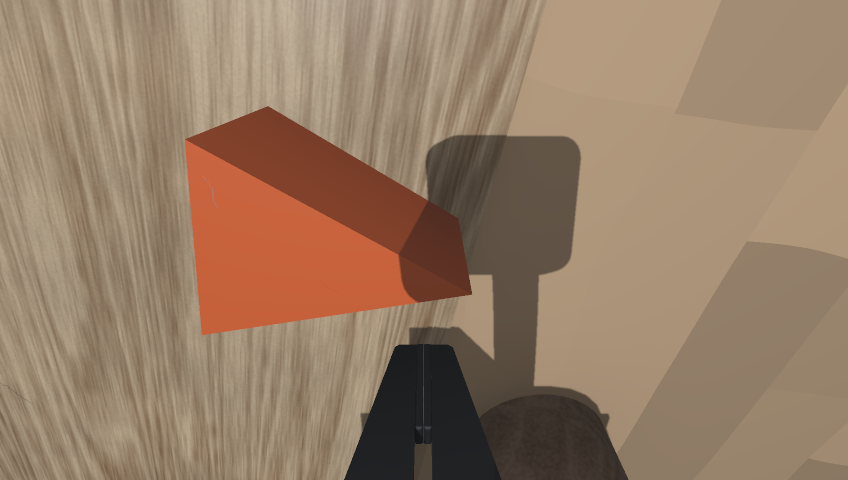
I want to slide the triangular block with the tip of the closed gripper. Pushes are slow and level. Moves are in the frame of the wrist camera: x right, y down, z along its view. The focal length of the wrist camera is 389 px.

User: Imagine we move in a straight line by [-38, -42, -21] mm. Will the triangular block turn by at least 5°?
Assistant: Yes
